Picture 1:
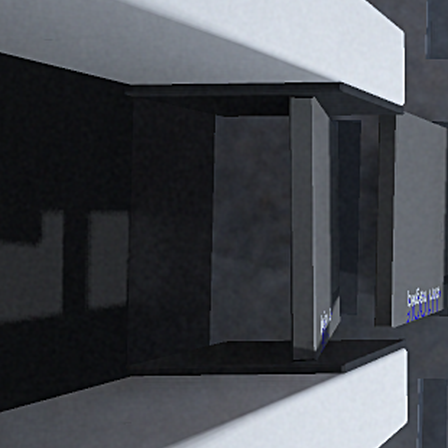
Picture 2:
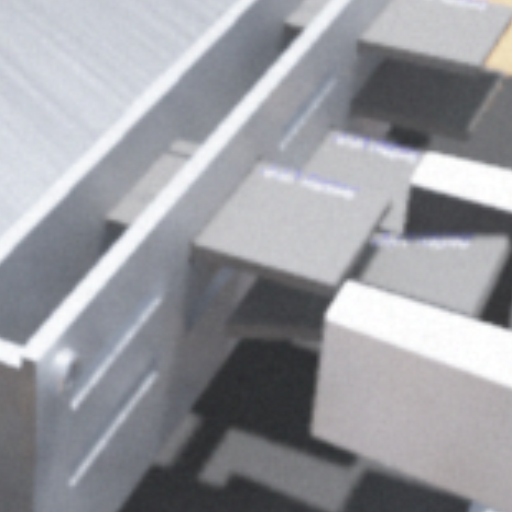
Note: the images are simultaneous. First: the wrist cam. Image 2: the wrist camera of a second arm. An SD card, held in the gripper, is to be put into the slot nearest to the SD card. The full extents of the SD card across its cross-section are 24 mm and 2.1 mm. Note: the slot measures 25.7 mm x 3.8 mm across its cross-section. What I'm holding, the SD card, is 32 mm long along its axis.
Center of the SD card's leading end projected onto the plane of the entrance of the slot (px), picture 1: (345, 226)
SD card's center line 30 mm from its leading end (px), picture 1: (304, 228)
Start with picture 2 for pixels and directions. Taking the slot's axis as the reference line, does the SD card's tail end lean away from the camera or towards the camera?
Towards
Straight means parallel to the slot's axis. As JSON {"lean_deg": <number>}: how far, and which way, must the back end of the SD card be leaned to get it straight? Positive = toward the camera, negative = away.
{"lean_deg": -11}
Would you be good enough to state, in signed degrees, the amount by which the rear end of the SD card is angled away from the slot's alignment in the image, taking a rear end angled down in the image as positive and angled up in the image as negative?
-14°
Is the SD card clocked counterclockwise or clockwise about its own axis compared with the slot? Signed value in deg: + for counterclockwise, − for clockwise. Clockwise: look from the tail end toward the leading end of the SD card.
2
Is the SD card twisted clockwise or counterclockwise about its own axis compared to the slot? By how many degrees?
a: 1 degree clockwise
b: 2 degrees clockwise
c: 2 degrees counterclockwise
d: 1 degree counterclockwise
c
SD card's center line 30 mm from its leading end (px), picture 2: (472, 288)
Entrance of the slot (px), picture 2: (221, 278)
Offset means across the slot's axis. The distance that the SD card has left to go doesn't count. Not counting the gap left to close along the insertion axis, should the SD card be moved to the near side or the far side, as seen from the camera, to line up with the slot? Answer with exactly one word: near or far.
near
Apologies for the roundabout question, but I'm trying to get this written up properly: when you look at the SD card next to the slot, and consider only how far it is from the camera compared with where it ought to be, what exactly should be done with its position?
Move it closer to the camera
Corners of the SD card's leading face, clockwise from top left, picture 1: (320, 131), (338, 131), (340, 320), (322, 321)
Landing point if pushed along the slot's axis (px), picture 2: (224, 273)
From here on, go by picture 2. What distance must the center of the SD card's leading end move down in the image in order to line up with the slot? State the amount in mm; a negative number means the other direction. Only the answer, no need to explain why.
0.9
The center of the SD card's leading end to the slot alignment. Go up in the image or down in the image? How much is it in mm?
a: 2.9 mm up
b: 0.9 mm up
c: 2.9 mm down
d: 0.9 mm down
d
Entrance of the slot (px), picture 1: (344, 217)
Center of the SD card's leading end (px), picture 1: (330, 226)
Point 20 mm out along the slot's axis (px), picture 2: (360, 321)
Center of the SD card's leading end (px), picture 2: (257, 283)
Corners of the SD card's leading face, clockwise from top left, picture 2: (286, 233), (289, 246), (227, 337), (223, 324)
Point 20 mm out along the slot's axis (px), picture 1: (270, 216)
